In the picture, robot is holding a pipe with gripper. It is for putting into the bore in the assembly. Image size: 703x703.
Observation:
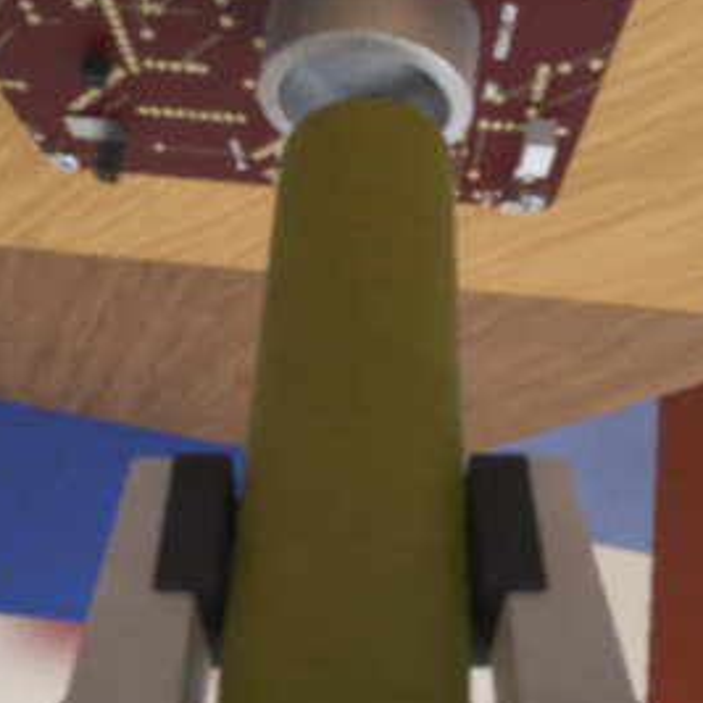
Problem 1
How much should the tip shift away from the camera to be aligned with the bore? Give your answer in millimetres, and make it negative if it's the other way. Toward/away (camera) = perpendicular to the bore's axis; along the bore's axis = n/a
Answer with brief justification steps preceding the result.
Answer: Tip at (366, 172), bore at (363, 107)
Gap along the axis ≈ 10.7 mm
Pushed straight in, it lands at (374, 107)
Its miss has a component of 1.5 px nearer to the camera
Scale that way ≈ 4.02 px/mm
Offset = 1.5 / 4.02 = 0.4 mm
So: +0.4
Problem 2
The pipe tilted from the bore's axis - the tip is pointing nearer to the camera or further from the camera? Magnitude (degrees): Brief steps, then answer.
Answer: If it were straight, the pipe would be seen about 60° from end-on
It's seen about 40° from end-on
Its tail end leans 60 - 40 = 20° nearer to the camera, so its tip points further from the camera
So: further, 20 degrees
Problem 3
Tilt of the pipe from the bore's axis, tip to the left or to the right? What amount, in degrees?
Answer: left, 3 degrees
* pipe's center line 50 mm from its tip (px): (354, 462)
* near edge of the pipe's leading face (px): (374, 97)
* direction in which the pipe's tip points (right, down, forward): [0.04, -0.85, 0.52]
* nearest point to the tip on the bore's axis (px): (356, 172)
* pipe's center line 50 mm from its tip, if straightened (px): (326, 508)
